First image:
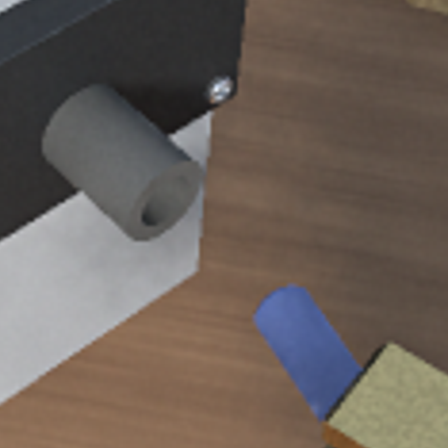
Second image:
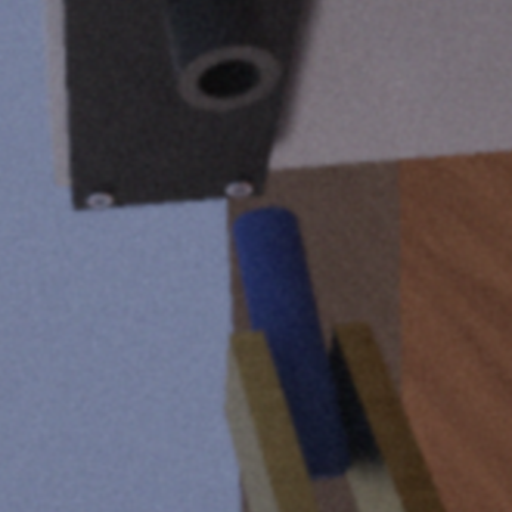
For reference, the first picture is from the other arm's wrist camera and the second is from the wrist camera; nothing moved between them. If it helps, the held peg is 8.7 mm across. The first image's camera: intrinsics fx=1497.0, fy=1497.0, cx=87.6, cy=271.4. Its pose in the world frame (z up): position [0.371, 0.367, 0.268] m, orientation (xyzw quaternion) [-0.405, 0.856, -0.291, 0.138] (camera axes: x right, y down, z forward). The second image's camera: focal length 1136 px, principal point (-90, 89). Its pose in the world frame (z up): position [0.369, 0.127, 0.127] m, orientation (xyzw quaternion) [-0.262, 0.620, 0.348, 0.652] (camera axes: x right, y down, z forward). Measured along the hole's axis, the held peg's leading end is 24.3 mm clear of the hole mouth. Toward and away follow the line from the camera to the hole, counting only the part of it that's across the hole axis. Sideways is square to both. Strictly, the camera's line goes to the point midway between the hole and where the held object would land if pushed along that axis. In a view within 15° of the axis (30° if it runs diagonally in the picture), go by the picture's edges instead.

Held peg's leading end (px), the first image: (277, 302)
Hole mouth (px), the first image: (165, 201)
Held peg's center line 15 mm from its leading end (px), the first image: (331, 382)
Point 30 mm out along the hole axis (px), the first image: (304, 326)
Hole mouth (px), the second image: (228, 79)
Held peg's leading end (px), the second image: (263, 215)
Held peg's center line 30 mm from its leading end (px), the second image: (309, 440)
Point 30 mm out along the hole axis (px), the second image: (270, 251)
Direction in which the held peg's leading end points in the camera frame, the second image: [-0.06, -0.90, 0.43]
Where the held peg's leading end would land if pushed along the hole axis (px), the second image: (230, 78)
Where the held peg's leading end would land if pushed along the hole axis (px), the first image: (166, 202)

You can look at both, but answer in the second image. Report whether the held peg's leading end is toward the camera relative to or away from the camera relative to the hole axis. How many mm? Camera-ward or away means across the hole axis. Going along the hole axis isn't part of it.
0 mm

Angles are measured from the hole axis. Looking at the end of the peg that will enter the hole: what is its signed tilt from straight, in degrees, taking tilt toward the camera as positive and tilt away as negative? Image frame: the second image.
13°

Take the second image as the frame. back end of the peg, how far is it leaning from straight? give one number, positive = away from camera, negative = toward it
+13°

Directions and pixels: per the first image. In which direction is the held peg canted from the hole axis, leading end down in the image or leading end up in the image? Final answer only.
Up

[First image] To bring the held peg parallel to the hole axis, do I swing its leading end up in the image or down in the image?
Down
